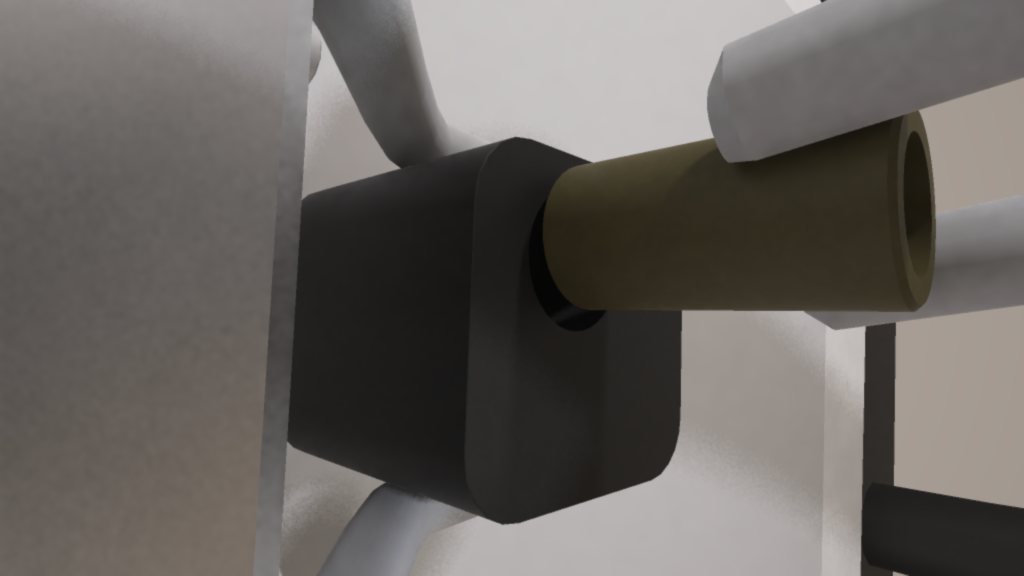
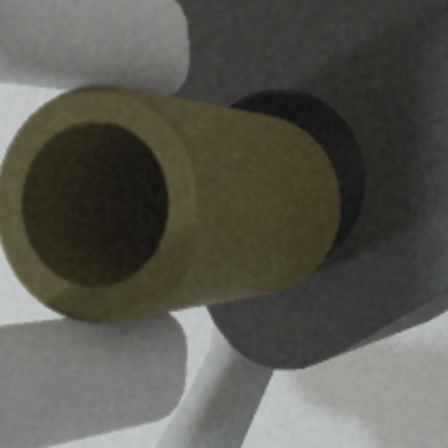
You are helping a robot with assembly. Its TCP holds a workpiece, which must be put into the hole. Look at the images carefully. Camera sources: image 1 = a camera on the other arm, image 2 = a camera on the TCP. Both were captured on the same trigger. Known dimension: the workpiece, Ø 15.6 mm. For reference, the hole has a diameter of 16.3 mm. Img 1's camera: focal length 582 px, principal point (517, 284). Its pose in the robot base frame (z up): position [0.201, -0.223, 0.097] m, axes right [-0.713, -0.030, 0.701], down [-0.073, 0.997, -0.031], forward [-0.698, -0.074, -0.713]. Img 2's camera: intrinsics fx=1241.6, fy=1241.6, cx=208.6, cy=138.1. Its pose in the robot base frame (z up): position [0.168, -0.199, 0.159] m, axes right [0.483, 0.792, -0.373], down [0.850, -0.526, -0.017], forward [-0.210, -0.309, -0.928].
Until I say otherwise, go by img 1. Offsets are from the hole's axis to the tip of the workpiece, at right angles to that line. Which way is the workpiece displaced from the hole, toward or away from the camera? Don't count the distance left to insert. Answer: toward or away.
toward
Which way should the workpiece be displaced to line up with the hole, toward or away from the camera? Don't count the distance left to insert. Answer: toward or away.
away
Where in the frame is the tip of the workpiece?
(590, 237)
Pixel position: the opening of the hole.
(577, 259)
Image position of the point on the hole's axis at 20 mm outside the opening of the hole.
(755, 247)
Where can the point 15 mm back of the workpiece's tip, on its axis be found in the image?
(724, 224)
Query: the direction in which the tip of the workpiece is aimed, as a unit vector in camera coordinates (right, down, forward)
[-0.73, 0.02, 0.69]
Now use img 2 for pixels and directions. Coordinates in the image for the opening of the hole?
(276, 180)
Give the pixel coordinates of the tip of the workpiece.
(254, 204)
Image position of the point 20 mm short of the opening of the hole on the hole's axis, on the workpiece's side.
(185, 174)
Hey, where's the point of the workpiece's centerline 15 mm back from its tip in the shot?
(184, 204)
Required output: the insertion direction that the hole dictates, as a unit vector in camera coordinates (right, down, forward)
[0.39, 0.05, 0.92]
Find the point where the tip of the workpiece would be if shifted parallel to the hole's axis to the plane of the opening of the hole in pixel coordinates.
(265, 204)
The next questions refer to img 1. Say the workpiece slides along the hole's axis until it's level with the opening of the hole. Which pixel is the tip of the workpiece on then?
(570, 239)
